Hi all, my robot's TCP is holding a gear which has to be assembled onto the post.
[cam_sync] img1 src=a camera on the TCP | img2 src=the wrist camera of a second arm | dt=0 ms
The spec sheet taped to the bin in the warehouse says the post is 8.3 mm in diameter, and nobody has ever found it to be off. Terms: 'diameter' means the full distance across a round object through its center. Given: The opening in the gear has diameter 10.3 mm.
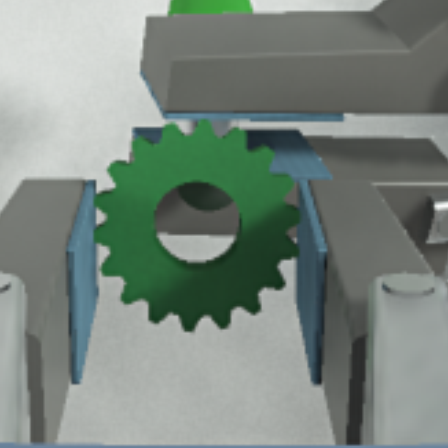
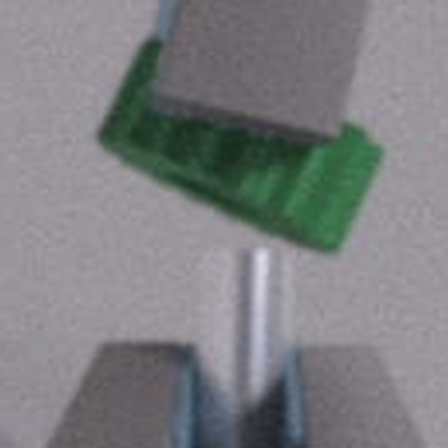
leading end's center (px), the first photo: [196, 219]
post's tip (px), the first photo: [208, 181]
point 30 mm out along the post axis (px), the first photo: [206, 312]
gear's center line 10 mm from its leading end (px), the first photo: [196, 226]
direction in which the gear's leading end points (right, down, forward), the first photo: [0.03, -0.11, 0.99]
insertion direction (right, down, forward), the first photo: [0.04, -0.50, 0.86]
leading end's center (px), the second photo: [215, 197]
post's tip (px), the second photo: [244, 253]
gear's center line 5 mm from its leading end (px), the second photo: [239, 147]
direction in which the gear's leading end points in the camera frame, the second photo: [-0.43, 0.90, 0.02]
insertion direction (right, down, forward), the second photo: [-0.03, 1.00, 0.06]
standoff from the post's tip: 5 mm
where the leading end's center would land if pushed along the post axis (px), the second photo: [213, 252]
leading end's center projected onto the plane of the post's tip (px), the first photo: [197, 200]

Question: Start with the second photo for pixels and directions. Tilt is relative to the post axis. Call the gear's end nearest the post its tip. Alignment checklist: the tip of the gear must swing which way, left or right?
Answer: right

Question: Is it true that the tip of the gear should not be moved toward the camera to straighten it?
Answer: Yes

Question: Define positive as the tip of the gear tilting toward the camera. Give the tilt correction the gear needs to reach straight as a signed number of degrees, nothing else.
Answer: -2.3

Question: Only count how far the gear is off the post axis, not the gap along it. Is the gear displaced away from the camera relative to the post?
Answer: Yes

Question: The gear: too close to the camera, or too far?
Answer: Too far
